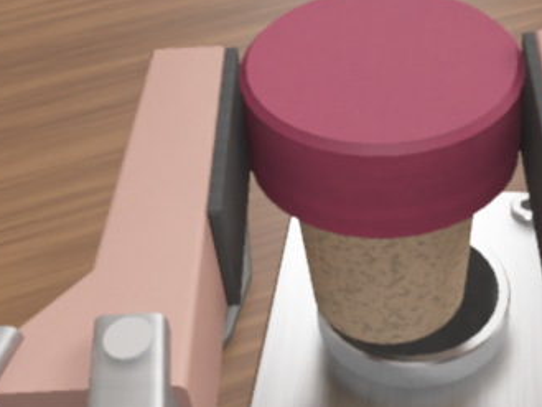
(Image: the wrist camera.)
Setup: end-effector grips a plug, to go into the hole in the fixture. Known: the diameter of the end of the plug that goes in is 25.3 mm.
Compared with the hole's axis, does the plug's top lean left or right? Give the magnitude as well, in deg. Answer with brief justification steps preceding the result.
Lower end at (388, 284)
30 mm back along its center line: (383, 123)
If it were straight, that would be at (383, 123)
The difference has a component of 0.1 px left
At about 7.72 px/mm, that's 0.1 / 7.72 = 0.0 mm
Its top leans asin(0.0 / 30) = 0° that way
So: 0 degrees
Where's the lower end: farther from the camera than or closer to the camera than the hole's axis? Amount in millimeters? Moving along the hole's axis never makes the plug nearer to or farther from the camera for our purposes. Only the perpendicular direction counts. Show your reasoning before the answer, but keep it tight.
Lower end at (388, 284), hole at (412, 287)
Gap along the axis ≈ 1.8 mm
Pushed straight in, it lands at (388, 293)
Its miss has a component of 5.4 px closer to the camera
Scale that way ≈ 5.01 px/mm
Offset = 5.4 / 5.01 = 1.1 mm
So: 1.1 mm closer
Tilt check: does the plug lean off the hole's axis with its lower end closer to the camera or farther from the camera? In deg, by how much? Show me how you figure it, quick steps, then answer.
If it were straight, the plug would be seen about 43° from end-on
It's seen about 43° from end-on
Its top leans 43 - 43 = 0°
So: 0 degrees
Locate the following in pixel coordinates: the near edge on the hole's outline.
(414, 355)
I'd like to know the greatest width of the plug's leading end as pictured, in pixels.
151
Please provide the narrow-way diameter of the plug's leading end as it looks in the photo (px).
111
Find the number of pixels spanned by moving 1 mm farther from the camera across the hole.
5.0
